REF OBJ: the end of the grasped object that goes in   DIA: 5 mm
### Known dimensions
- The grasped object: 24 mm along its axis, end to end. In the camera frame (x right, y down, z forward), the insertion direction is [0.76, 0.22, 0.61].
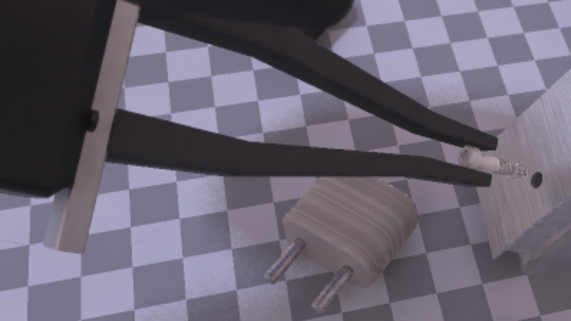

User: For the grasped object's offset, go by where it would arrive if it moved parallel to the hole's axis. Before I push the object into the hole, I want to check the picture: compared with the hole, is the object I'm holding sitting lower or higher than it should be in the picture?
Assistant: higher
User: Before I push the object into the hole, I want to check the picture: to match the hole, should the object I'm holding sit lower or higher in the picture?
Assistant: lower
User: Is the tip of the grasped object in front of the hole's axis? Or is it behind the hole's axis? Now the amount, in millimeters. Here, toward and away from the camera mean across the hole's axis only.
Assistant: 1.1 mm in front
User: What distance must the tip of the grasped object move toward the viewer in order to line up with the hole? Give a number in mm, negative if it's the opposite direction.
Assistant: -1.1
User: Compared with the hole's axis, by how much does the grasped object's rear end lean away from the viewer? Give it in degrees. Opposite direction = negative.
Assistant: 0
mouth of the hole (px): (536, 180)
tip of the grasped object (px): (523, 173)
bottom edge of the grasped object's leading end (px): (521, 180)
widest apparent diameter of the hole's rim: 17 px
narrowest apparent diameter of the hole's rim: 11 px
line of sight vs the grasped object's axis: 51°
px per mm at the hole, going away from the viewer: 2.0
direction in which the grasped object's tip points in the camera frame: [0.77, 0.21, 0.61]
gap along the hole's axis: 7.1 mm
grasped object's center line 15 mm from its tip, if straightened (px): (487, 162)
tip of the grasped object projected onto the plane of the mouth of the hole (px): (539, 178)
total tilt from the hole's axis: 1°
